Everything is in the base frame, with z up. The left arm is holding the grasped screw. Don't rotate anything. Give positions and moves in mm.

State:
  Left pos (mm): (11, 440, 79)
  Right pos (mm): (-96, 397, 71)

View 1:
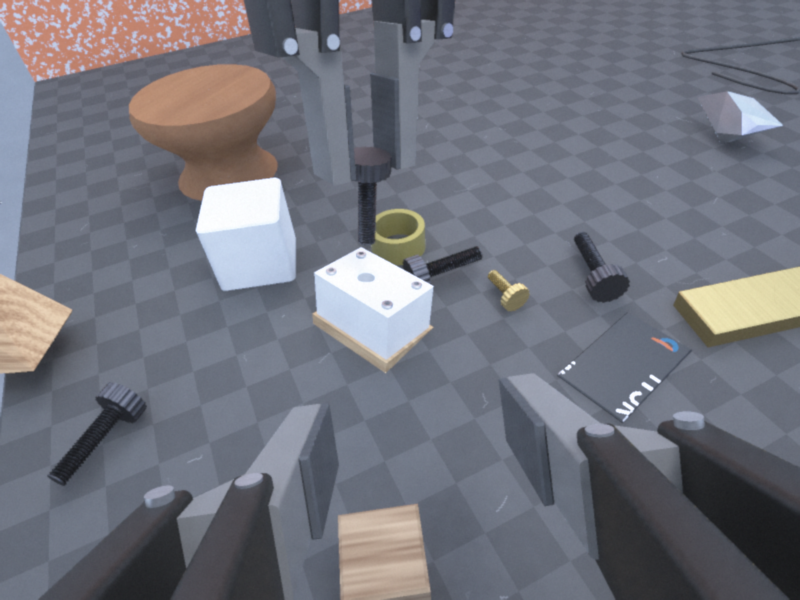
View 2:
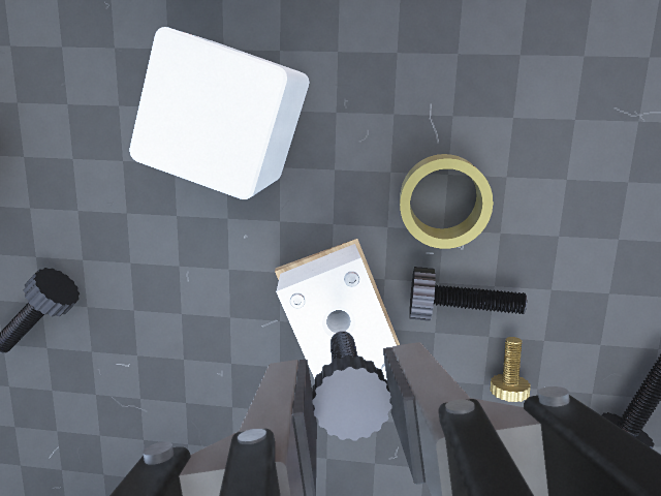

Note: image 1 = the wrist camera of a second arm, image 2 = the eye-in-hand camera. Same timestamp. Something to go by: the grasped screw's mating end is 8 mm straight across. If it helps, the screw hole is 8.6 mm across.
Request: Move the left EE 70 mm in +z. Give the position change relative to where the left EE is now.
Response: (0, 0, 70)
